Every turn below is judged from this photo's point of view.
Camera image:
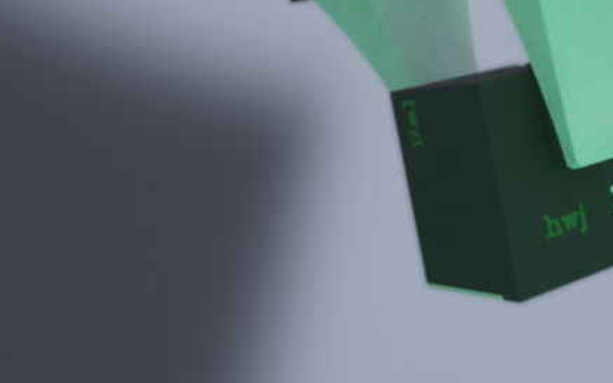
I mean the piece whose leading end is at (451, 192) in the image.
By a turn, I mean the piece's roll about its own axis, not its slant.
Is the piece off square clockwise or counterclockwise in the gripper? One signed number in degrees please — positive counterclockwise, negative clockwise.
-10.8
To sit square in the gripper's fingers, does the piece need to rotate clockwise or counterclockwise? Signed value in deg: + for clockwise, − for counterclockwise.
-10.8
